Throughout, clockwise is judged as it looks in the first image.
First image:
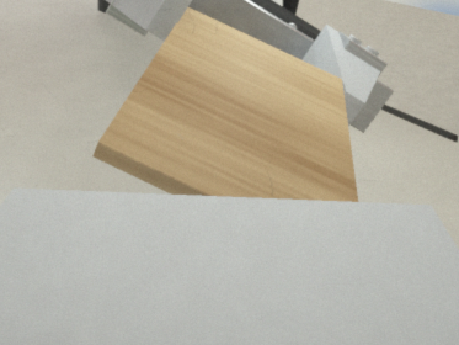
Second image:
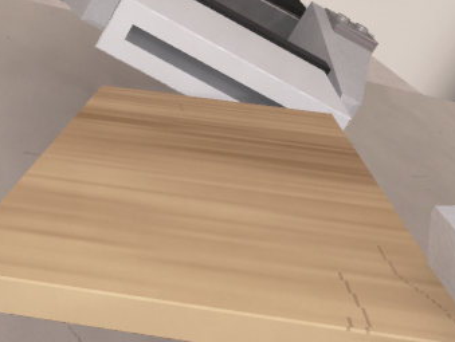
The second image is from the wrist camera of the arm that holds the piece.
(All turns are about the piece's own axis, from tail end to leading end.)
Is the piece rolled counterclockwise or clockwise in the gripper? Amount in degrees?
8° counterclockwise

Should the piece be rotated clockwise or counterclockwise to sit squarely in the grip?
Clockwise
